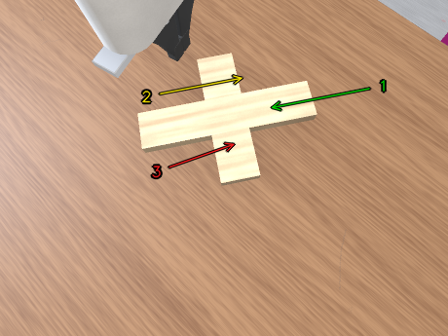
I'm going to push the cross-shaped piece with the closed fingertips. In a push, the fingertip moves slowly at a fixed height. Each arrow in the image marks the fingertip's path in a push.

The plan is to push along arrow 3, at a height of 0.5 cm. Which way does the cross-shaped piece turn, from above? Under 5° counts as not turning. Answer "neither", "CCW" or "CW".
CCW
